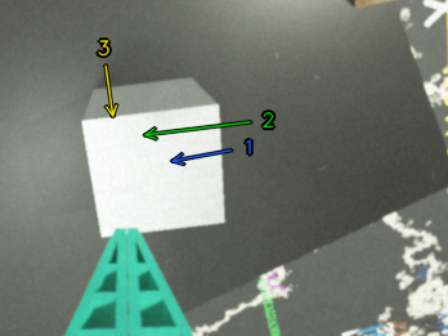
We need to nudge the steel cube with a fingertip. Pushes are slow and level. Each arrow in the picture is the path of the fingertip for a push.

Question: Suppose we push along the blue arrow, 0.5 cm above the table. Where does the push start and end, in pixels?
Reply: From (231, 150) to (172, 160)

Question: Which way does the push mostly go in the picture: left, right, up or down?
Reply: left

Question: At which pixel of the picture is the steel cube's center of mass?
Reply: (151, 148)

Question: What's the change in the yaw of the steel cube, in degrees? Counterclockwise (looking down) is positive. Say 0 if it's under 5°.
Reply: -25
